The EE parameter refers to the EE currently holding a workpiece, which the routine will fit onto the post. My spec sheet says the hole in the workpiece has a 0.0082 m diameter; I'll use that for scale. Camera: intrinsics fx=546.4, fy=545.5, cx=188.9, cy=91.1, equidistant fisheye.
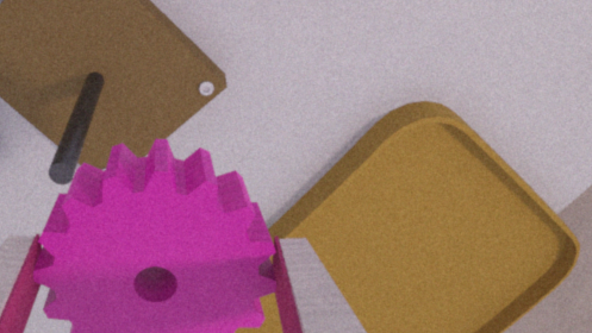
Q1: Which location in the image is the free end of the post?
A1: (60, 174)

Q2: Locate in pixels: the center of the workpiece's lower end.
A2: (156, 240)

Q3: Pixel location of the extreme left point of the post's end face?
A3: (48, 171)

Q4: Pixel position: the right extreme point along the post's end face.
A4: (73, 177)

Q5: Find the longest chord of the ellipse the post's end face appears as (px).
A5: 26

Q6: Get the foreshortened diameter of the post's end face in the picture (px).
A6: 20

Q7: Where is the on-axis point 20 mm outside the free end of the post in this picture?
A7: (44, 220)

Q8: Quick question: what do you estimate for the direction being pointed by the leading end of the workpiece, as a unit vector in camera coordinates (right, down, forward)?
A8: [-0.04, -0.23, 0.97]

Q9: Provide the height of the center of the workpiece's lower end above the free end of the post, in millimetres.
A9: 30

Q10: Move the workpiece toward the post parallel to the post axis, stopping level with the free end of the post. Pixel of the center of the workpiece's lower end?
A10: (162, 165)

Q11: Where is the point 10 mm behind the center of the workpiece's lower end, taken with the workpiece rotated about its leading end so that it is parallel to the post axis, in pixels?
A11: (154, 272)

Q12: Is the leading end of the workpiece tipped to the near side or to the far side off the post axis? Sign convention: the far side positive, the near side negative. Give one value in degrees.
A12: 12

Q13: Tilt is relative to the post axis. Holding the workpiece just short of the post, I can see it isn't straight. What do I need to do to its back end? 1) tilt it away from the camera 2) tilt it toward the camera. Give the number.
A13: 1

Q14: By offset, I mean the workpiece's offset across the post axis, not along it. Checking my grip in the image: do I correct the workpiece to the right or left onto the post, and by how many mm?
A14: Left, 26 mm

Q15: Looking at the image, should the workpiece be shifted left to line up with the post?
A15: Yes

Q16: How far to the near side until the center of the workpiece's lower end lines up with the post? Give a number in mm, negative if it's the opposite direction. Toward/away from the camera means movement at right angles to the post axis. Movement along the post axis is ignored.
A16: -10
